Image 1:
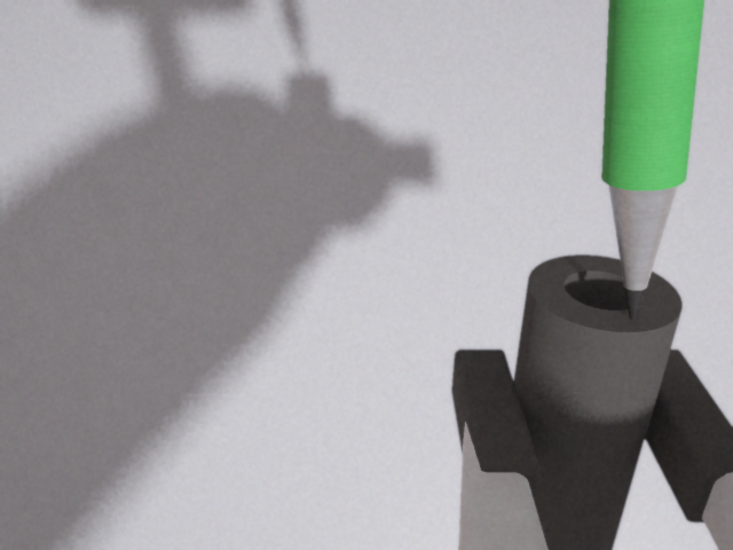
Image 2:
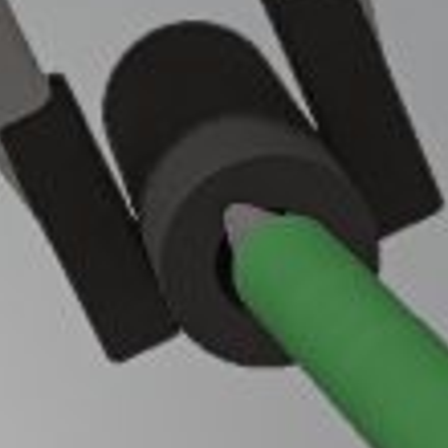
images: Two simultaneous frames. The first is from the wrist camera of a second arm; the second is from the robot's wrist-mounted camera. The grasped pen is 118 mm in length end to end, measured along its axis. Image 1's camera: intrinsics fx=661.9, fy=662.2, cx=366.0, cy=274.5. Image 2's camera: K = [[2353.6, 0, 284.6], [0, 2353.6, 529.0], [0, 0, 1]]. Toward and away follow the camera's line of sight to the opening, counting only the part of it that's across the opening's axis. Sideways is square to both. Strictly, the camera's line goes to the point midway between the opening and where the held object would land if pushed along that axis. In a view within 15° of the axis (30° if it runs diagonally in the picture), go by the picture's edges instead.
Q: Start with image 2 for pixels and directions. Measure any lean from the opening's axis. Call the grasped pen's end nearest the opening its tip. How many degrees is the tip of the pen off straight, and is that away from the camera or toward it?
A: 4°, toward the camera

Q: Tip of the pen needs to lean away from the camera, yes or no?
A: Yes

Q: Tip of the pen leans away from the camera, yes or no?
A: No

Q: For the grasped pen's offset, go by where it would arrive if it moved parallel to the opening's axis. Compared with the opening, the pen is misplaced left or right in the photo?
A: Left

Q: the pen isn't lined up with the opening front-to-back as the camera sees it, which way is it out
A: forward, toward the camera

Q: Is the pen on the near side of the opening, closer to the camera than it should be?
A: Yes

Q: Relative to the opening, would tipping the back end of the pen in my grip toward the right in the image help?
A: No

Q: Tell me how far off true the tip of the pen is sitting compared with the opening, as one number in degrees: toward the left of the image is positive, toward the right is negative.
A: 7°

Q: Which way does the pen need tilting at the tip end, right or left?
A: Right
